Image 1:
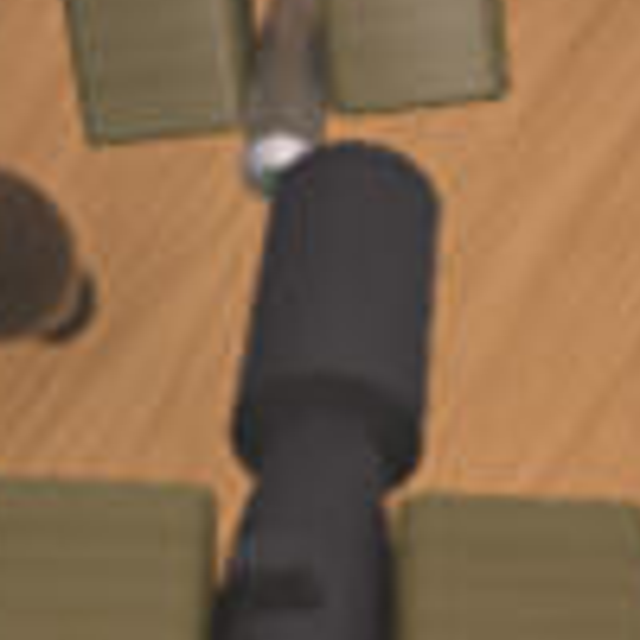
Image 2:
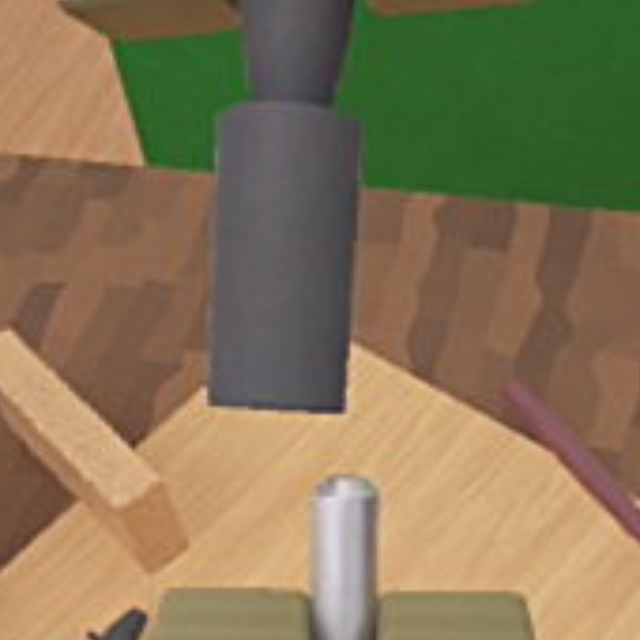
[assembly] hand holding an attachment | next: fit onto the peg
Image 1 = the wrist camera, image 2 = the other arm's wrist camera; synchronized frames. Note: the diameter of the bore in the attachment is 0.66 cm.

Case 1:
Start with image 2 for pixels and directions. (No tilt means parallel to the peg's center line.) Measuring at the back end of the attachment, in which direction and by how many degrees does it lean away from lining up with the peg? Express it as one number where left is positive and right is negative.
-3°
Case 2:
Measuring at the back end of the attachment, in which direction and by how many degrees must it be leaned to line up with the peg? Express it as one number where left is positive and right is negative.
+3°
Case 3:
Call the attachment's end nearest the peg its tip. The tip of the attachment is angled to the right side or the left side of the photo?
It is angled to the left side.
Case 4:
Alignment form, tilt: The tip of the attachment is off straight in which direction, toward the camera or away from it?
The tip is off straight by 4° toward the camera.
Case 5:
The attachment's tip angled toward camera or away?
toward
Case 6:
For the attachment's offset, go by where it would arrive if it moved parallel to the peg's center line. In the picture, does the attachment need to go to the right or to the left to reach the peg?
It needs to go to the right.
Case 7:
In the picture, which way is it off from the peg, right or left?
left
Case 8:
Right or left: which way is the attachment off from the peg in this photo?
It's off to the left.
